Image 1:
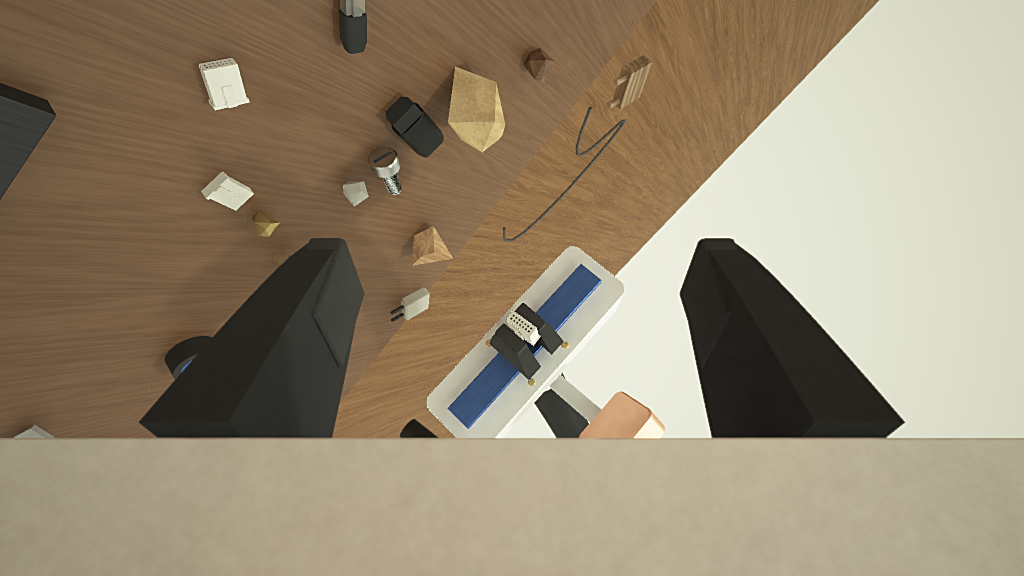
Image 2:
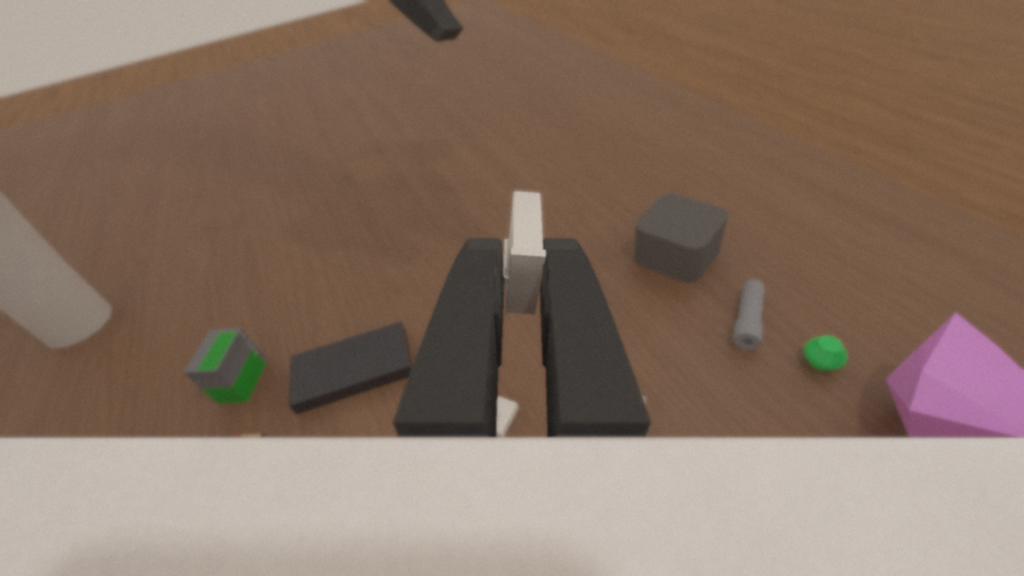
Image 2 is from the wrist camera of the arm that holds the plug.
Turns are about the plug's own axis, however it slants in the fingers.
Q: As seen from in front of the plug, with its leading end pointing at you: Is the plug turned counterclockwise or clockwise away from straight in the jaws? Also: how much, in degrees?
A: Counterclockwise, 5°
